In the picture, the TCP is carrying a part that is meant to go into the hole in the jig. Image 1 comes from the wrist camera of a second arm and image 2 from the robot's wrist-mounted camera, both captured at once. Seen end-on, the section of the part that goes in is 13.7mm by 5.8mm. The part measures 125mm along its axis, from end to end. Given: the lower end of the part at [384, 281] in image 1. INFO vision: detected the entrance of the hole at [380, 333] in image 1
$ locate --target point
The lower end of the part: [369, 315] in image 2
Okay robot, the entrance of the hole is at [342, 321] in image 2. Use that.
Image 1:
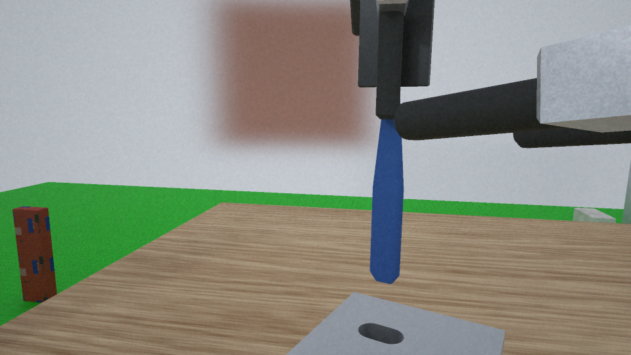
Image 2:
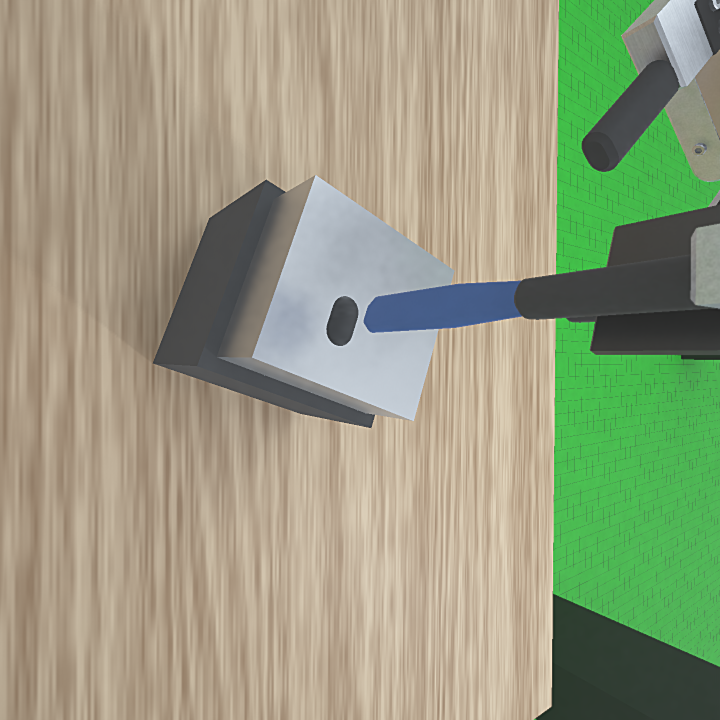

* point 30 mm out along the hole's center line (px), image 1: [383, 270]
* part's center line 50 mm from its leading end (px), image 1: [388, 171]
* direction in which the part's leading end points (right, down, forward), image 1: [-0.01, 0.98, 0.17]
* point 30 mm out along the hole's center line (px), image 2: [389, 316]
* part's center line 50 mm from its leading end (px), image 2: [477, 303]
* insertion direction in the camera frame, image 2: [-0.59, -0.01, 0.81]
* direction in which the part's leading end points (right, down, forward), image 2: [-0.59, -0.01, 0.80]
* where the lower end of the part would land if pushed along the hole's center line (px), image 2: [334, 319]
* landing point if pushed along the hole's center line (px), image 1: [382, 328]

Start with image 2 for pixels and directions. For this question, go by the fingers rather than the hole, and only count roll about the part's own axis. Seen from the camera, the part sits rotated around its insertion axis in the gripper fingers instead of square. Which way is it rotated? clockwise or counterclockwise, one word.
clockwise

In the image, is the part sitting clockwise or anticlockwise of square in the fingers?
clockwise

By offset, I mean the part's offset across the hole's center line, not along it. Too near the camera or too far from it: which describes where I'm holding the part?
Too near the camera.

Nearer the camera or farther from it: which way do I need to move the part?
Farther from it.

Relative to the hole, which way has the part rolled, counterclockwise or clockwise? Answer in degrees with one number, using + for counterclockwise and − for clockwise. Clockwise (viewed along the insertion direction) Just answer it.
0

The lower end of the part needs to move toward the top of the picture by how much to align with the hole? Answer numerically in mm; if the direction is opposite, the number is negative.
-1.2

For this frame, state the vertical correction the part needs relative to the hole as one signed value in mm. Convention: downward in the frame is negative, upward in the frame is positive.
-1.2 mm
